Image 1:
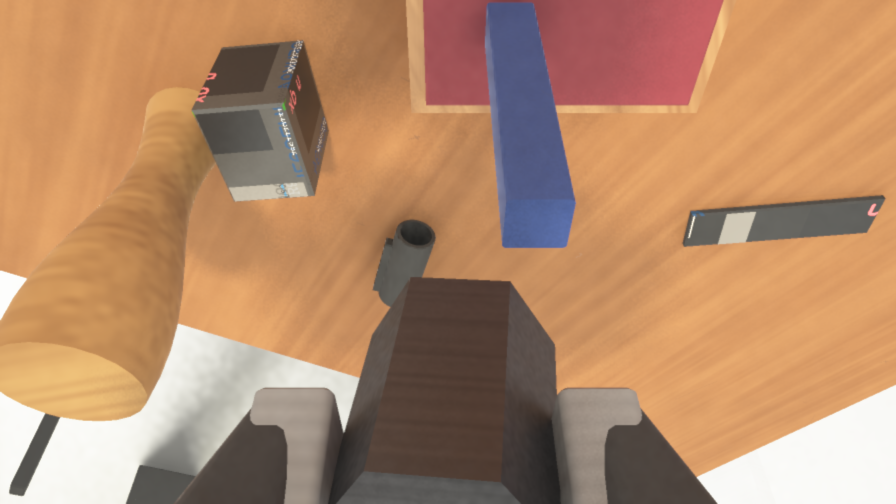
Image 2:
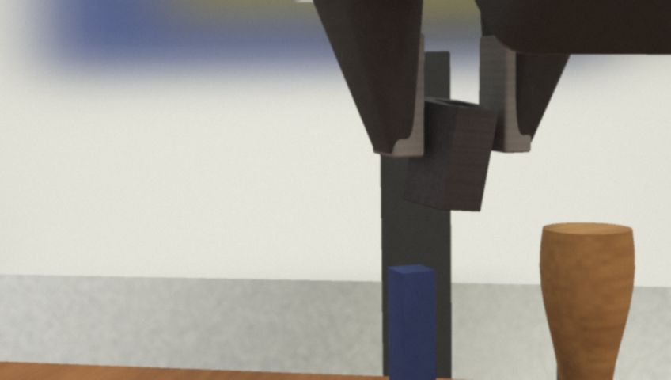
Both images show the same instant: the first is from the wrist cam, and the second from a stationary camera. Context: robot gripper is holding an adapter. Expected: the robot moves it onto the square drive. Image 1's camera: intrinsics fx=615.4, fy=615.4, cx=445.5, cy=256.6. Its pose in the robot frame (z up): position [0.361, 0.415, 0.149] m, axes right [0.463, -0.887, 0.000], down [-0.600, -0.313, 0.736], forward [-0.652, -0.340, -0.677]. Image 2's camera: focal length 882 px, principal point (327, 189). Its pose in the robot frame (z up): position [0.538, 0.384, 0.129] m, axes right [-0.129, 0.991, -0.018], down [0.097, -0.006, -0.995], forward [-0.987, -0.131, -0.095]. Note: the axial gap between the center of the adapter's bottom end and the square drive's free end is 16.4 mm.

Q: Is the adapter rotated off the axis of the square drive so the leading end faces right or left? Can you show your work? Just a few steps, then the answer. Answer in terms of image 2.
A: Leading end at (441, 201)
20 mm back along its center line: (453, 126)
If it were straight, that would be at (440, 125)
The difference has a component of 13.0 px right
At about 3.87 px/mm, that's 13.0 / 3.87 = 3.4 mm
Its rear end leans asin(3.4 / 20) = 10° that way, so its leading end points left
Answer: left
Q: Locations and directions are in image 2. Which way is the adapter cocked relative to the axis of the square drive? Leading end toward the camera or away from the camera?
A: away
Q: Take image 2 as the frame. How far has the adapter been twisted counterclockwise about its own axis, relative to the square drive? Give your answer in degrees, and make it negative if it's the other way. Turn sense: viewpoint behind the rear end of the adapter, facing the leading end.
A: 3
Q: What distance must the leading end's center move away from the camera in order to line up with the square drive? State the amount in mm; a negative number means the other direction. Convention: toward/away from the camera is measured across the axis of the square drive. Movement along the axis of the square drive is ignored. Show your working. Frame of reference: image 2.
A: Image 2: leading end at (441, 201), square drive at (411, 268)
Image 1: leading end at (462, 337), square drive at (537, 224)
Let g be the gap along the axis, d the offset away from image 2's camera, and s the offset to the right in image 2
s ≈ 7.9 mm
In image 2 it looks 17.7 mm out along the axis: 0.98 g + 0.19 d = 17.7
In image 1 it looks -11.5 mm across the axis (right is positive): -0.62 d - 0.78 s = -11.5
Solving: g = 16.4 mm, d = 8.6 mm
Answer: -8.6
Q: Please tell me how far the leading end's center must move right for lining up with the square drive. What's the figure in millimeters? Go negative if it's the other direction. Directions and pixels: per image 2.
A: -7.9
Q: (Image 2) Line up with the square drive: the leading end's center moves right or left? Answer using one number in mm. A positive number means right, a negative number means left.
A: -7.9
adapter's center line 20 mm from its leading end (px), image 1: (444, 478)
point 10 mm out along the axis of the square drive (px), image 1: (545, 278)
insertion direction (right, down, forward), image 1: [0.00, -0.74, 0.68]
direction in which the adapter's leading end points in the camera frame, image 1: [0.11, -0.62, 0.78]
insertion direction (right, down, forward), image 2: [0.02, 1.00, 0.10]
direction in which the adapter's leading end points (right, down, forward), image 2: [-0.14, 0.97, 0.20]
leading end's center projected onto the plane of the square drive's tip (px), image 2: (441, 262)
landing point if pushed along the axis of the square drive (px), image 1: (460, 244)
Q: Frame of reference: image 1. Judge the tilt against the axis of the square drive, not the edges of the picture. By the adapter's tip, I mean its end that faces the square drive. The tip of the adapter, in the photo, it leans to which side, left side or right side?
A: right
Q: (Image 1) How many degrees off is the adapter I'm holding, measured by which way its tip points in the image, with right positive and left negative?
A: 5°
